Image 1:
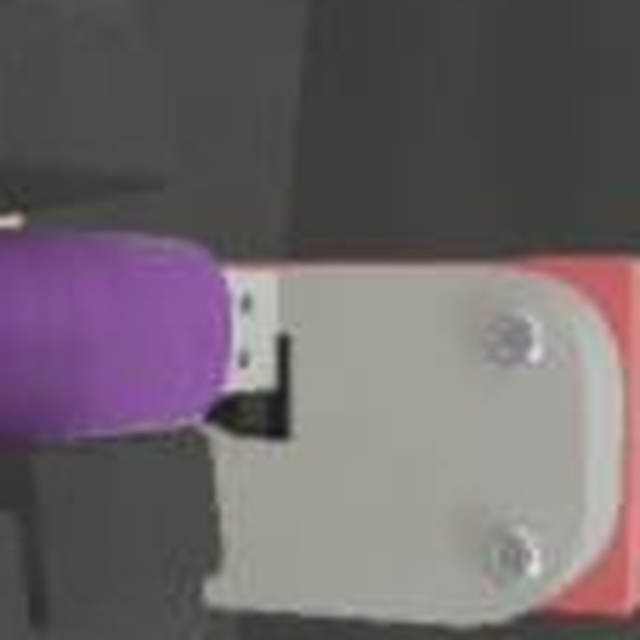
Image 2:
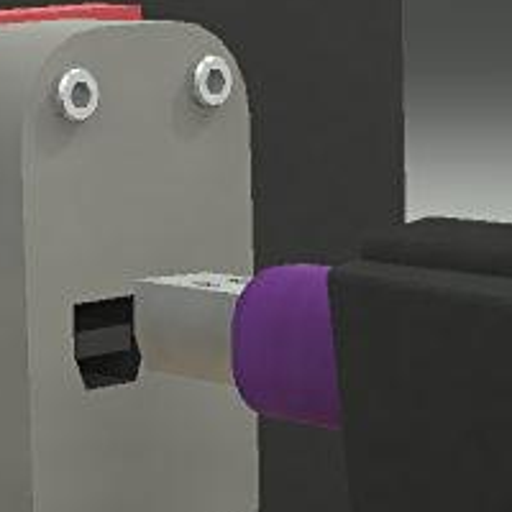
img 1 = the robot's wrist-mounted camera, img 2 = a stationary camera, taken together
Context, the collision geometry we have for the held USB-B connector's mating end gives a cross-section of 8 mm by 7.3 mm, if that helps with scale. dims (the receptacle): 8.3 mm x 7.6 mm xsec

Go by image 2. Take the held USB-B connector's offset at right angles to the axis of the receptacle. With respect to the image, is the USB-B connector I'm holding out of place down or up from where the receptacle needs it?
up
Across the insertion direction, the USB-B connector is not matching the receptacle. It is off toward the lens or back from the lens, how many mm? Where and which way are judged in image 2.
Toward the lens, 6 mm.
